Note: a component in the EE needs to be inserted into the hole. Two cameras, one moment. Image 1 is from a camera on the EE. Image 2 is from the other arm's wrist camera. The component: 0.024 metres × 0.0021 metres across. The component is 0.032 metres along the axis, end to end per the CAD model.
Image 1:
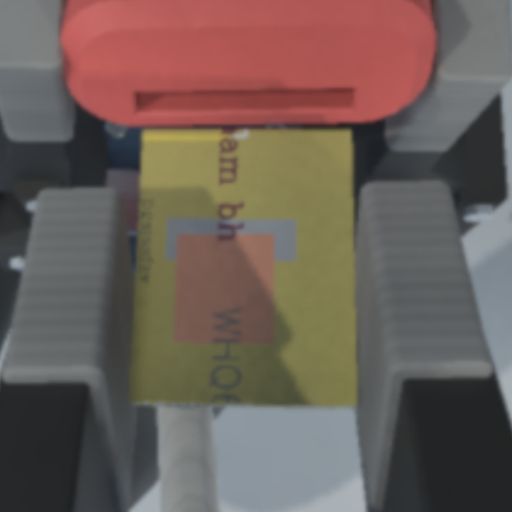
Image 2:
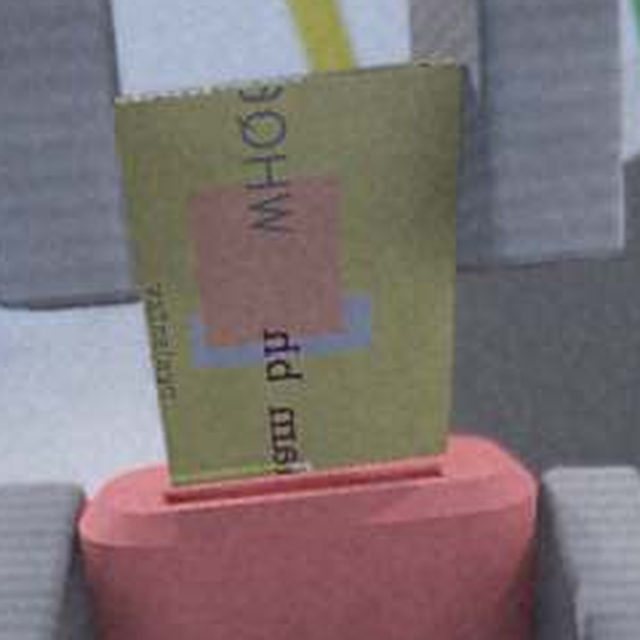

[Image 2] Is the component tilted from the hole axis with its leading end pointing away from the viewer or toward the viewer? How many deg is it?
away, 17°
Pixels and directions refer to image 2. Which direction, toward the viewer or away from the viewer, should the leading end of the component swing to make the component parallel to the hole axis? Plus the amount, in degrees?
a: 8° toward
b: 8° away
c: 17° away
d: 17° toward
d
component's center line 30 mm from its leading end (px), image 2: [286, 109]
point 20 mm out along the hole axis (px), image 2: [287, 255]
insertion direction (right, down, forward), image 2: [0.09, 0.93, 0.37]
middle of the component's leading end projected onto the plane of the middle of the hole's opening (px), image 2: [310, 492]
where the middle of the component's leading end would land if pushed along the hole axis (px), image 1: [246, 117]
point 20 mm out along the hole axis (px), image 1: [245, 238]
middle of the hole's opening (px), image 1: [244, 102]
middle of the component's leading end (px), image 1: [246, 133]
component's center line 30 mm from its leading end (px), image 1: [242, 386]
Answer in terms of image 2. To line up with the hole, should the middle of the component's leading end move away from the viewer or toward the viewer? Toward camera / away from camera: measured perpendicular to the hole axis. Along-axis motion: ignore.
away
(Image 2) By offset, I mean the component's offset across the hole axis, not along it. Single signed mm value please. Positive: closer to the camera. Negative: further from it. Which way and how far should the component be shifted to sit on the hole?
-2.5
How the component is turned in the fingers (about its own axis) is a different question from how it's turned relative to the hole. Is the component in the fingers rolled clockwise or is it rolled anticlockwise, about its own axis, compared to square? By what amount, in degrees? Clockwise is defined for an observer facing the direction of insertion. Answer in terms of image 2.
0°
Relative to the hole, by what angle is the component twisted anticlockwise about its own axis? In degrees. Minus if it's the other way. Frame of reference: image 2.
0
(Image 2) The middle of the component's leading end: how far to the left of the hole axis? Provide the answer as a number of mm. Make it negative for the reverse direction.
-0.5
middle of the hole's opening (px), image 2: [304, 484]
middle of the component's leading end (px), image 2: [308, 466]
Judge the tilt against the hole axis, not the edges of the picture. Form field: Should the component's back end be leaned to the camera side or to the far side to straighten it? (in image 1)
The back end should be leaned 17° to the camera side.
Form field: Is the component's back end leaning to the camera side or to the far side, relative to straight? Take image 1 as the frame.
The back end leans 17° to the far side.
